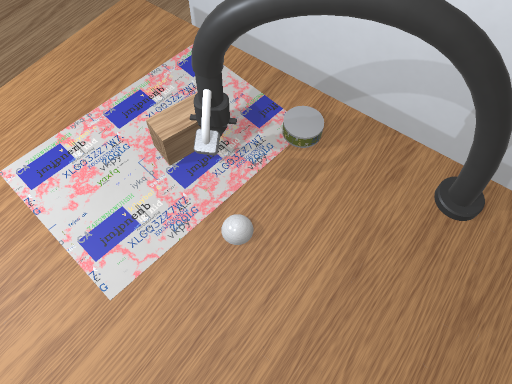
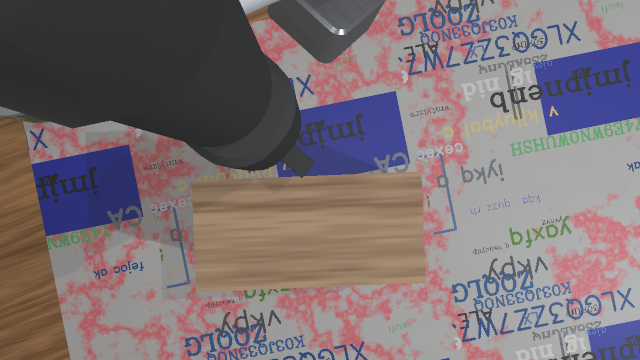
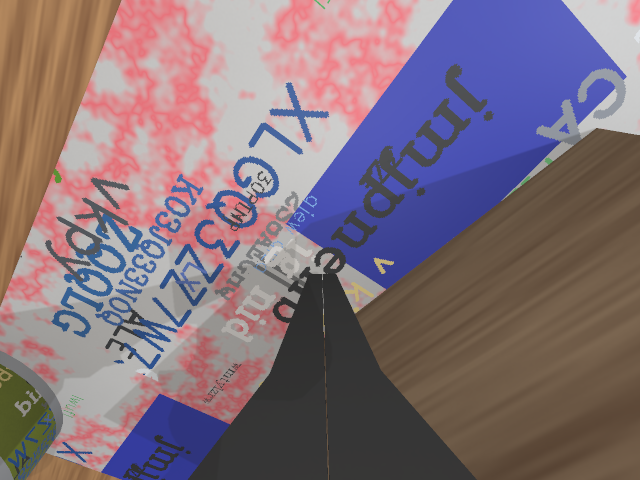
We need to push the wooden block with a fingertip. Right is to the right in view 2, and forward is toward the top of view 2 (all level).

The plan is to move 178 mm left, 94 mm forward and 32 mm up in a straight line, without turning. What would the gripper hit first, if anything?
Nothing
